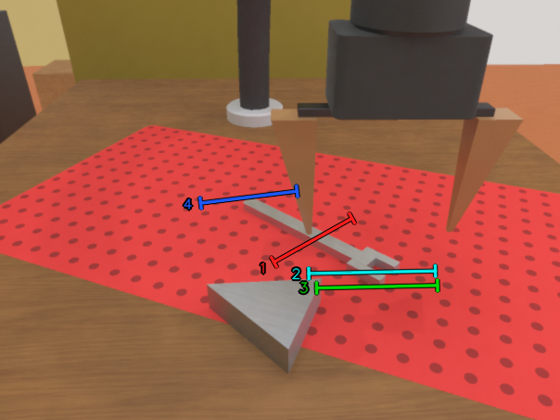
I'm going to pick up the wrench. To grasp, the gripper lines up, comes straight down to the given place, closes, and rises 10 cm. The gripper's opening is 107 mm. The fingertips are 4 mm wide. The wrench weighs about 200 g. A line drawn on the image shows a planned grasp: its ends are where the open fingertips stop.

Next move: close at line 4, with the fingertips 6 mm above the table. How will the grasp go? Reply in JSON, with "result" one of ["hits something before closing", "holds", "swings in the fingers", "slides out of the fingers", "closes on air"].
{"result": "closes on air"}
